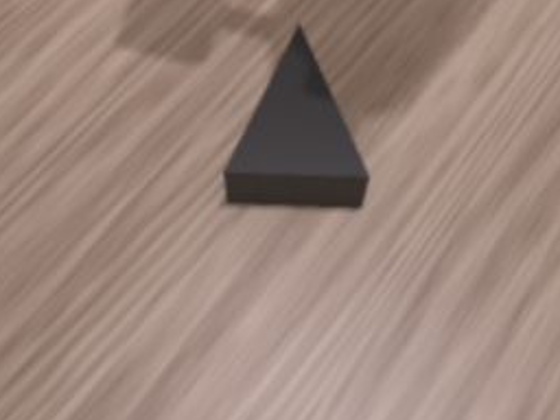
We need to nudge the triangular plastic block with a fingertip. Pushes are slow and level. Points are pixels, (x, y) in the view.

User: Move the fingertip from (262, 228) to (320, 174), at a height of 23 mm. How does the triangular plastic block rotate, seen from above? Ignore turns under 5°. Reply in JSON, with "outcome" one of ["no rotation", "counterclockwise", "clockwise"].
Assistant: {"outcome": "counterclockwise"}
